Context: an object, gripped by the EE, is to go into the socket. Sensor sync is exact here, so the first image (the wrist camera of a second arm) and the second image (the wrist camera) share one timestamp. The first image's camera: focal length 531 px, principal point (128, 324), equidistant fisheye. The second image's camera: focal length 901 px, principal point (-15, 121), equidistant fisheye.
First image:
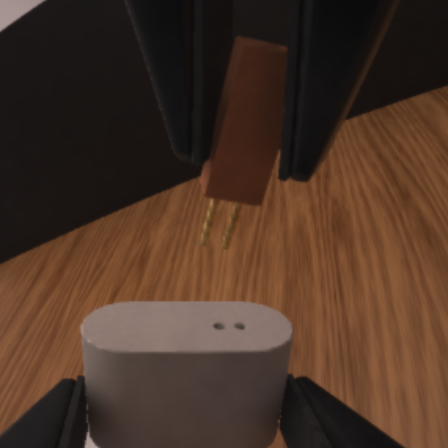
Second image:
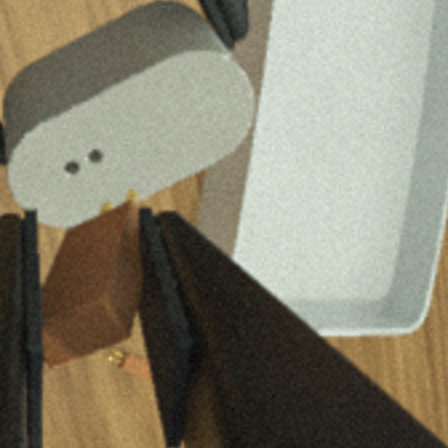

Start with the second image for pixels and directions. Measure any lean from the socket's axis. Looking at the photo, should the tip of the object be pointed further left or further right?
It should be pointed further left.
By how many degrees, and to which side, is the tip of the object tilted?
13° to the right
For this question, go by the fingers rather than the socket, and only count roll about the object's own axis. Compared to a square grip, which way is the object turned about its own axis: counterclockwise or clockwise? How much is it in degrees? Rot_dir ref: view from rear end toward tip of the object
31° counterclockwise
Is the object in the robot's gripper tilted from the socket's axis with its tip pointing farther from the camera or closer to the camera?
farther
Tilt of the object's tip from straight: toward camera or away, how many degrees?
Away, 11°
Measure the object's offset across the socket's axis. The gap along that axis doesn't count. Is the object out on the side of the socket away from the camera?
No
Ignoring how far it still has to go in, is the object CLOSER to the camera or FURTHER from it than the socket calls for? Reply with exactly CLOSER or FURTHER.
CLOSER
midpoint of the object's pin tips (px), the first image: (214, 245)
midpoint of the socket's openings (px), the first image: (230, 326)
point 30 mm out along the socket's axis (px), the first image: (243, 66)
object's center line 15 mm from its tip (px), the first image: (251, 119)
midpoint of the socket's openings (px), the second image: (83, 162)
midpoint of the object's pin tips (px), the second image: (119, 200)
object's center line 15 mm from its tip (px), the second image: (94, 280)
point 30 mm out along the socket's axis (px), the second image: (128, 361)
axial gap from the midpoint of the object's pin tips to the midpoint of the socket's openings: 0.011 m
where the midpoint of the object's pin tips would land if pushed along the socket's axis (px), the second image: (104, 146)
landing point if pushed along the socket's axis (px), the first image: (209, 328)
